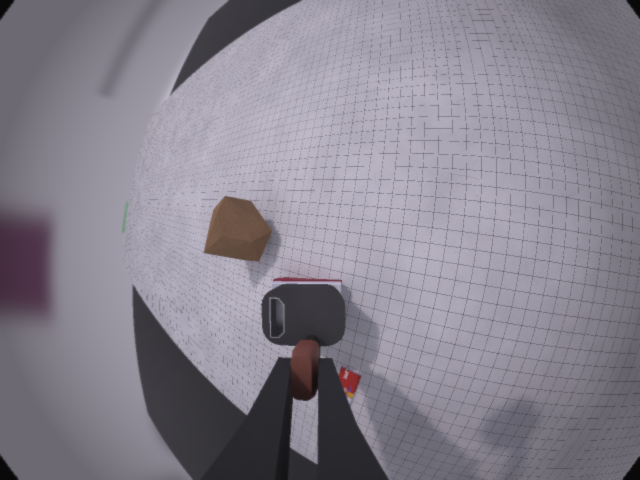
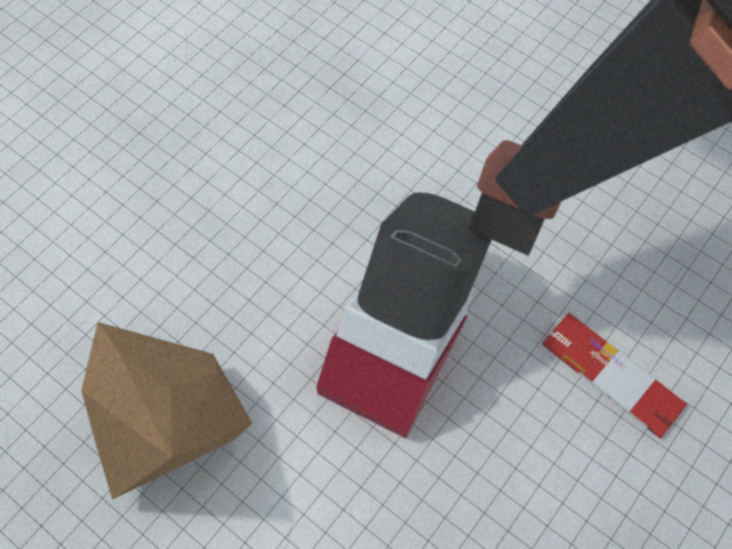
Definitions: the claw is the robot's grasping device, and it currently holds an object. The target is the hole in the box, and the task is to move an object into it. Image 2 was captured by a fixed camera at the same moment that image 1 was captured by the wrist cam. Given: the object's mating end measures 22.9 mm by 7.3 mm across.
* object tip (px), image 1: x=314, y=353
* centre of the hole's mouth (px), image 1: x=277, y=318
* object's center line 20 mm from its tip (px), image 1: x=307, y=367
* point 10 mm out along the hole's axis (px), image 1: x=273, y=322
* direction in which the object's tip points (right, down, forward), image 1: [0.15, 0.11, 0.98]
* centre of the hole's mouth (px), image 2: x=427, y=246
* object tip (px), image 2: x=501, y=237
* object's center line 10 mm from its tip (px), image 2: x=509, y=215
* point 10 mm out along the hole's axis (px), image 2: x=436, y=221
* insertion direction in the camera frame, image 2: [-0.26, 0.80, 0.53]
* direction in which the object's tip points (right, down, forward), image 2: [-0.20, 0.74, 0.65]
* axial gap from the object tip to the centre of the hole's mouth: 3 mm
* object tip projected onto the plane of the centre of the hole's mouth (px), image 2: x=497, y=245
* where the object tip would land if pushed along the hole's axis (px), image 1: x=314, y=351
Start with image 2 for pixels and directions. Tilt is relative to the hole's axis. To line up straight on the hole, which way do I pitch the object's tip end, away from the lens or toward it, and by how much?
Toward the lens, 8.3°
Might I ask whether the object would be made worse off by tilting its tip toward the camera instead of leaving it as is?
No
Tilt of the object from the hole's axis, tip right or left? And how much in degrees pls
1.3° right
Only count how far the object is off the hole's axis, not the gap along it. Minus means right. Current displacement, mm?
-22 mm
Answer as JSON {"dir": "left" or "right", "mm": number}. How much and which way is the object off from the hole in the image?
{"dir": "right", "mm": 22}
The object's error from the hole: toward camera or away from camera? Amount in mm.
Away from camera, 19 mm.
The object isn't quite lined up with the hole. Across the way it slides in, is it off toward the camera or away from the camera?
away
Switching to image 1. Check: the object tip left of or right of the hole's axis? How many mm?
27 mm right
